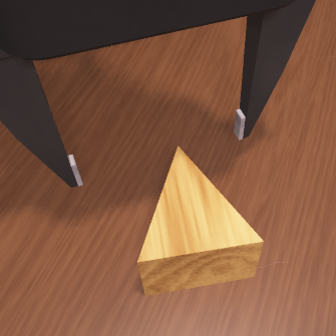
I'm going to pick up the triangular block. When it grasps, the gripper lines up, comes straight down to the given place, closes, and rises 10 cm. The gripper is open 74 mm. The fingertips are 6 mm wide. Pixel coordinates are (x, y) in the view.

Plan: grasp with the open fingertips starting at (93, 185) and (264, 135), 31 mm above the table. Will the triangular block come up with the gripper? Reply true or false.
false
